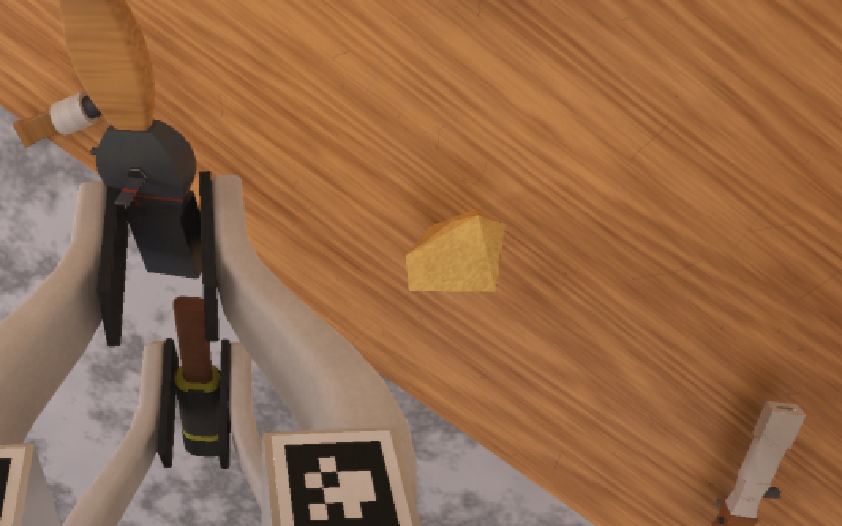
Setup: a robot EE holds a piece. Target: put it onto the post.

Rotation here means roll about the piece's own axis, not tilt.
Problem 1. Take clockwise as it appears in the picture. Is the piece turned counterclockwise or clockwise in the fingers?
clockwise

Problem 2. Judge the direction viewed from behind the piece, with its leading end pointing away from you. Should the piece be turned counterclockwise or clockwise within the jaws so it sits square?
counterclockwise
